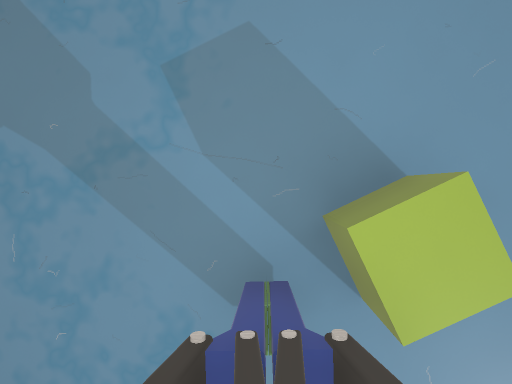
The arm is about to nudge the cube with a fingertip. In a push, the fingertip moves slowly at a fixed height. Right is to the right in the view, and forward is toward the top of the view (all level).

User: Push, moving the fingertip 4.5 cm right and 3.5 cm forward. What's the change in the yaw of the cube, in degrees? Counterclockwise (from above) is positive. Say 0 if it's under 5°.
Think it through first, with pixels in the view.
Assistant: The push goes from [267, 301] to [358, 232].
In the view, it goes mostly right.
The center of mass is at [405, 246]. Projected to the push's height, it's at [387, 239].
The push's line passes above the center of mass.
Pushing right, above the center of mass, turns it clockwise.
Answer: -24

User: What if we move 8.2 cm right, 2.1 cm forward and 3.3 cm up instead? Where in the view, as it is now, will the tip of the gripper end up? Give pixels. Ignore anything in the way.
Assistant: [480, 281]

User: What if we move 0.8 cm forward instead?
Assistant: [267, 285]

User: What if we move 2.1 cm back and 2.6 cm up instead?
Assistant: [267, 373]

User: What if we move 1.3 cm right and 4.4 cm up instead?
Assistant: [304, 348]
